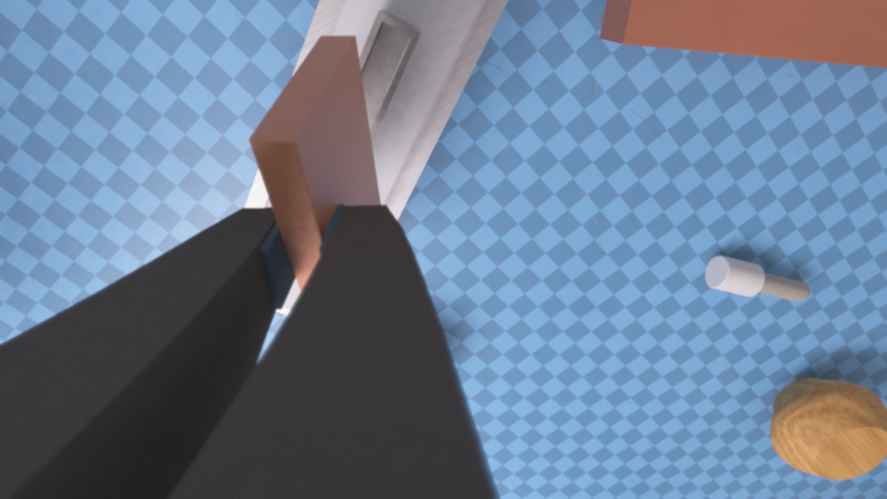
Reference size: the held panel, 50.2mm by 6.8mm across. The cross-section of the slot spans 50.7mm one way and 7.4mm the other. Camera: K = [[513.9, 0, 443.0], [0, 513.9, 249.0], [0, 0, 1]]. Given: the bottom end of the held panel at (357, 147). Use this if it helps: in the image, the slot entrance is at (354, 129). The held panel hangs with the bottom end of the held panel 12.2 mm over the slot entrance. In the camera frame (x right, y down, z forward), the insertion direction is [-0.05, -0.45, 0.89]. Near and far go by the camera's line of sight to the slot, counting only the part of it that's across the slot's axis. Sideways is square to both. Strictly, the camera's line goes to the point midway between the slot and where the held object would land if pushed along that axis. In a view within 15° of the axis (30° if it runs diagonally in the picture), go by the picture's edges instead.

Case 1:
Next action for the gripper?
Swing the held panel's tail end 20 degrees closer to the camera, pivoting on its leading end. Turn it 28 degrees clockwise, as seen from its tail end. Move the held panel 2.4 mm left. Then guide it straight in.
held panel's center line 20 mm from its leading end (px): (335, 202)
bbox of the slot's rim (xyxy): [303, 21, 411, 220]
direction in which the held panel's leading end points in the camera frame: [0.11, -0.69, 0.71]
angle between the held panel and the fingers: 15 degrees
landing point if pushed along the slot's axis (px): (362, 133)
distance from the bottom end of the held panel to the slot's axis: 2.4 mm
